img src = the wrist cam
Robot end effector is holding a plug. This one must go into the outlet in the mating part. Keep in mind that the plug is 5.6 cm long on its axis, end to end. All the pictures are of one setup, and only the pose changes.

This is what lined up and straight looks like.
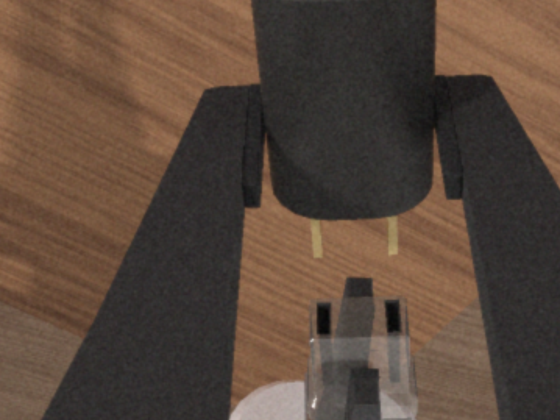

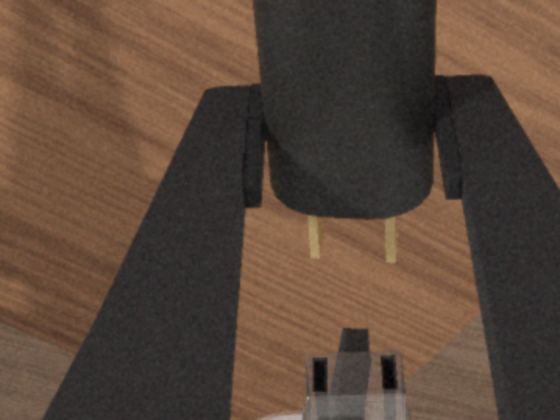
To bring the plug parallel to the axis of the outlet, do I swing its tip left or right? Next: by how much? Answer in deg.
0°
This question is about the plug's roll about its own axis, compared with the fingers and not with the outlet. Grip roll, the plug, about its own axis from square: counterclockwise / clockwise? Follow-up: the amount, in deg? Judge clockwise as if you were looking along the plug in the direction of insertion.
8° clockwise
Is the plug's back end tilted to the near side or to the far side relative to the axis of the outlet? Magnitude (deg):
3° to the far side
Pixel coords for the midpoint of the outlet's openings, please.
[354, 373]
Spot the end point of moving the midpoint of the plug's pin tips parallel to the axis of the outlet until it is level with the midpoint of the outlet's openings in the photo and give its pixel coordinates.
[359, 354]

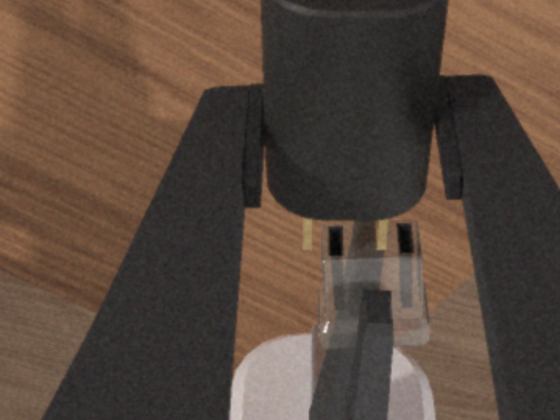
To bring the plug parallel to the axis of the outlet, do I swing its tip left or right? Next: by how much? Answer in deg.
4° right
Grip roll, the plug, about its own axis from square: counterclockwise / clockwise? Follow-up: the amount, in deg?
0°
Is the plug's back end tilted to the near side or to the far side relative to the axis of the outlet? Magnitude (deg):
4° to the near side
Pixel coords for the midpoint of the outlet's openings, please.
[370, 239]
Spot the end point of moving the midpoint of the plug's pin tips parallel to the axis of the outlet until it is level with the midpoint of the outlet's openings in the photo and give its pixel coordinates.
[345, 263]

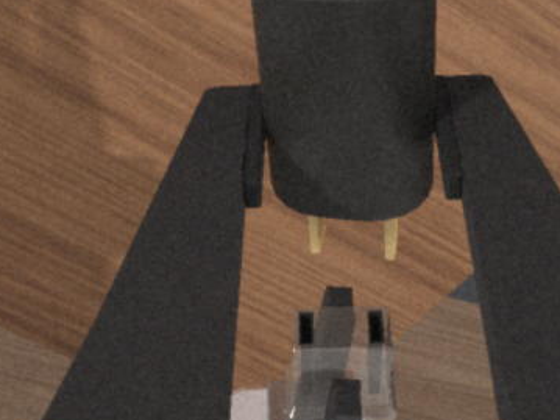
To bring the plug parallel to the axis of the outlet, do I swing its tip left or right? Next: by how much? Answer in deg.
3° left
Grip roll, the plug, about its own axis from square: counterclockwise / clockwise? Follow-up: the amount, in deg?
10° clockwise
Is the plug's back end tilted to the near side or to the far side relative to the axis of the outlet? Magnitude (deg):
0°
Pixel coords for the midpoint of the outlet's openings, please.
[341, 326]
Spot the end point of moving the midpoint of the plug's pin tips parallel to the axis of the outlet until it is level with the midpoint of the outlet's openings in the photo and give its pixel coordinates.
[352, 317]

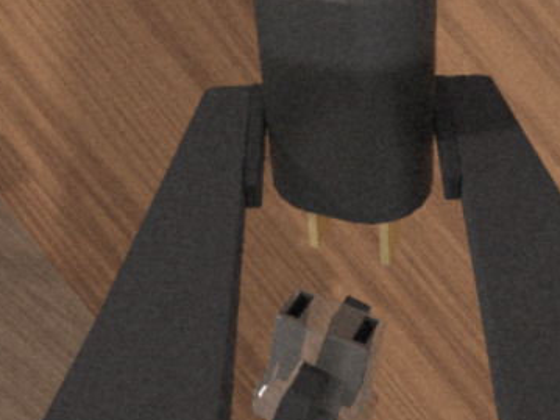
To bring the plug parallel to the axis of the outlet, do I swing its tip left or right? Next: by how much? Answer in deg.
10° left
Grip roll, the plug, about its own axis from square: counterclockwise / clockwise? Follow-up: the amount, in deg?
21° clockwise
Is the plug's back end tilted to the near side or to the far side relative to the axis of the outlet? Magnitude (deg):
12° to the near side
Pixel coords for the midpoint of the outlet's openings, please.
[332, 317]
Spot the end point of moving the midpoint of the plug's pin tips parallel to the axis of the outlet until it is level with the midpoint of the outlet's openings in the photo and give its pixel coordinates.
[340, 315]

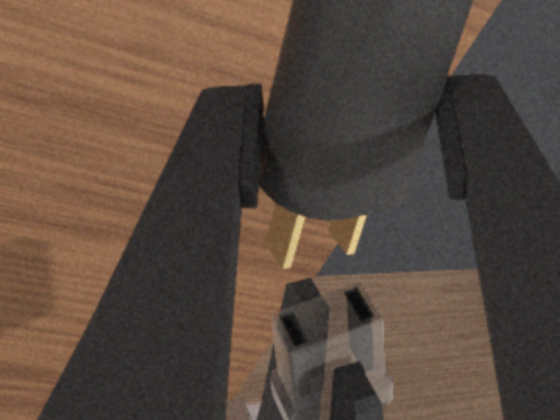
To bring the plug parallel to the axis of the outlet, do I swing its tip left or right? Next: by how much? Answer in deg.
17° right
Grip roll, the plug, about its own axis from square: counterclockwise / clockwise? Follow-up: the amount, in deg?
31° counterclockwise
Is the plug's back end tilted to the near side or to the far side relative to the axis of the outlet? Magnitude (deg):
5° to the far side
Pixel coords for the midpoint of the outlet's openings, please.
[326, 315]
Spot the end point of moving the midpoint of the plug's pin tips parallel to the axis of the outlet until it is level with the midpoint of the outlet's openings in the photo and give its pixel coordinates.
[315, 314]

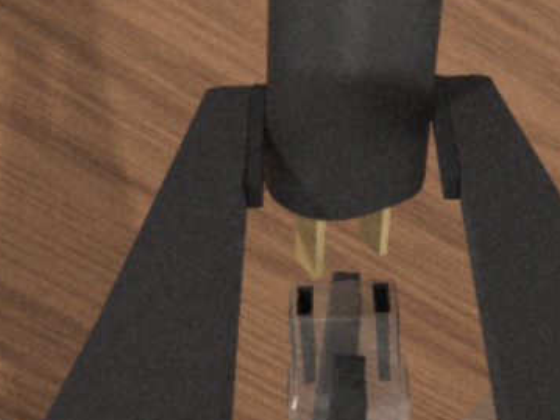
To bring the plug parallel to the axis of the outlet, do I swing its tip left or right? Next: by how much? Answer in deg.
5° right
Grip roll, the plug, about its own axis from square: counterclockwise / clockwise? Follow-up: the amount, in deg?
32° counterclockwise
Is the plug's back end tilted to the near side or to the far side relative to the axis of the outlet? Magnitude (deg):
0°
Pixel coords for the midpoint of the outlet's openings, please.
[343, 298]
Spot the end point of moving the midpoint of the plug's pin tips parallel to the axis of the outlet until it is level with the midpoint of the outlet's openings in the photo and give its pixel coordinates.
[342, 284]

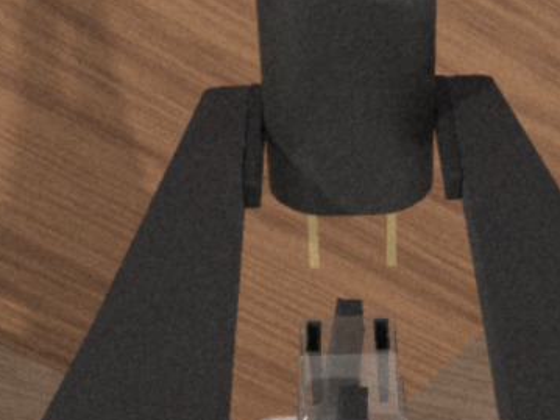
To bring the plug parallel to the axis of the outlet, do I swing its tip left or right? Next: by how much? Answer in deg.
1° right
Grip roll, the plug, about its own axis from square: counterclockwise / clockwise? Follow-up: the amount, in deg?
0°
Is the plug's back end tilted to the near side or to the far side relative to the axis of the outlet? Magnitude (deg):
5° to the far side
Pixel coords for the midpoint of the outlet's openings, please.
[347, 334]
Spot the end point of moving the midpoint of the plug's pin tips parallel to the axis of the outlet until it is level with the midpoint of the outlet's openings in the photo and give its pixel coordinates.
[357, 357]
